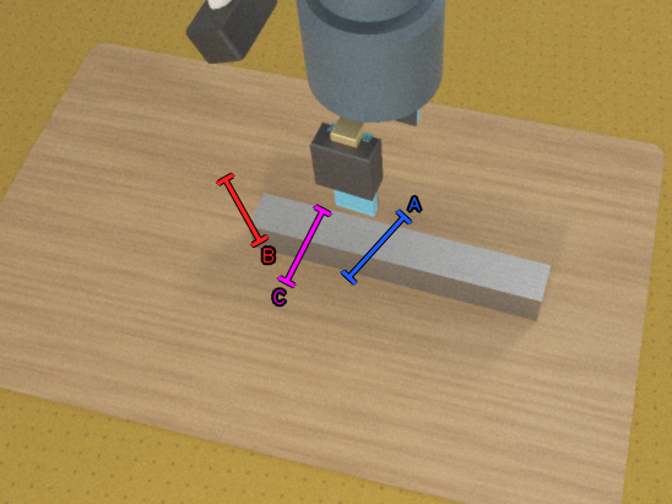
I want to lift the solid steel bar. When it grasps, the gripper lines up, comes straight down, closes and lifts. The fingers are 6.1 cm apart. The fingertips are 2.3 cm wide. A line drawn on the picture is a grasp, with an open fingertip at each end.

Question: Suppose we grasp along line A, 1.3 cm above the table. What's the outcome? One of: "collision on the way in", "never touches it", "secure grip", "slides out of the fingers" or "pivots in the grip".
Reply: pivots in the grip
